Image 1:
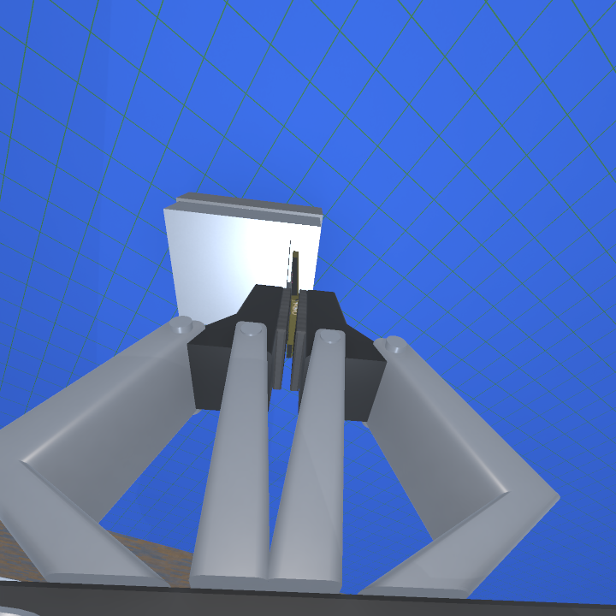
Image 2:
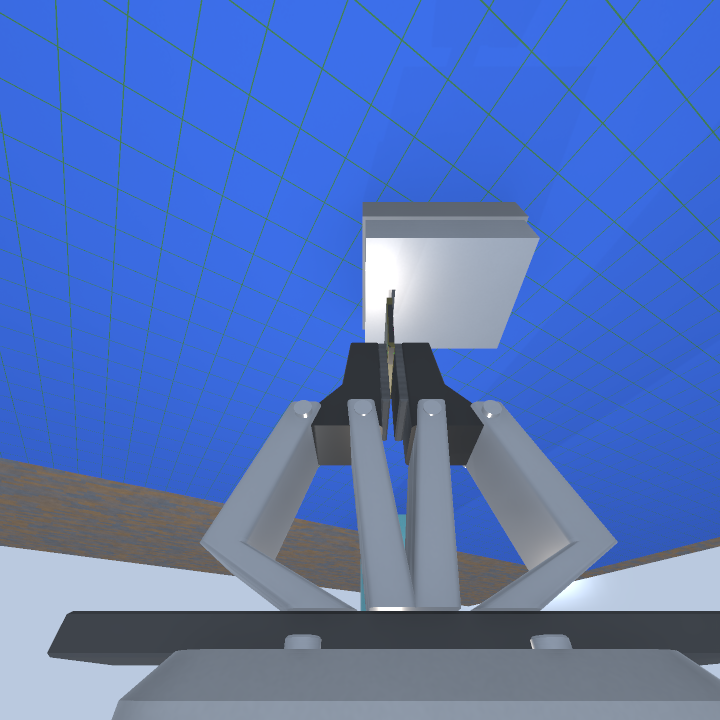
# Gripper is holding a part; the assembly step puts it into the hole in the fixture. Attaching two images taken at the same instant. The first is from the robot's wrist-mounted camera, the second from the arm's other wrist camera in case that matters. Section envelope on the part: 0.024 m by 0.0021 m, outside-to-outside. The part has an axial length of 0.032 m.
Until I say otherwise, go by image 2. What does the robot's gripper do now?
Tilt the part's tail end 7° away from the viewer, pivoting on its leading end. Move the part 1.4 mm to the right and 0.9 mm away from the viewer. Then guide it straight in.
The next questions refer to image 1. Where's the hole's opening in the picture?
(290, 268)
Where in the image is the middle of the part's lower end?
(293, 278)
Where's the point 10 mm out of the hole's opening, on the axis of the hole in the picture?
(289, 278)
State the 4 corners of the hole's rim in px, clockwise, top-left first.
(289, 240), (296, 240), (291, 294), (285, 294)
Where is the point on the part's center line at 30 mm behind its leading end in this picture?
(291, 327)
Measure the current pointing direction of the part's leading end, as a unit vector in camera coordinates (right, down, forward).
[-0.03, -0.61, 0.79]
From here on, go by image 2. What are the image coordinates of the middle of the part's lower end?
(387, 324)
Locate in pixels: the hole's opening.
(390, 314)
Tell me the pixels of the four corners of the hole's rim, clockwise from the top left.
(388, 289), (395, 289), (391, 337), (385, 337)
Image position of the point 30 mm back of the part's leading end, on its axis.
(389, 373)
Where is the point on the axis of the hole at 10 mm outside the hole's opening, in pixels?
(391, 330)
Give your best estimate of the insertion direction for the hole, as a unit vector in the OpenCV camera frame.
[0.00, -0.71, 0.71]
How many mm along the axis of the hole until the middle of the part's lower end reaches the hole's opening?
7.5 mm
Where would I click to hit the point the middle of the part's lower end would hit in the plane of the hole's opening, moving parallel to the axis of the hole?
(386, 313)
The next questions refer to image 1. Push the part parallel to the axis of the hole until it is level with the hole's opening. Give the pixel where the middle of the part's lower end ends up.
(294, 270)
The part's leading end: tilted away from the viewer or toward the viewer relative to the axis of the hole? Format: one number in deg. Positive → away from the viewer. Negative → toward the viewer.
-6
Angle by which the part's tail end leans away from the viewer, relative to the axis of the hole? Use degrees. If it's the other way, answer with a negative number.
+6
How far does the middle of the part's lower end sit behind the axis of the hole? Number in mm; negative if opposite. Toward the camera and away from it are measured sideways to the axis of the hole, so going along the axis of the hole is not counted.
+0.6
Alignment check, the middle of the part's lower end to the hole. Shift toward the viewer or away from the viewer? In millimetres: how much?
Toward, 0.6 mm
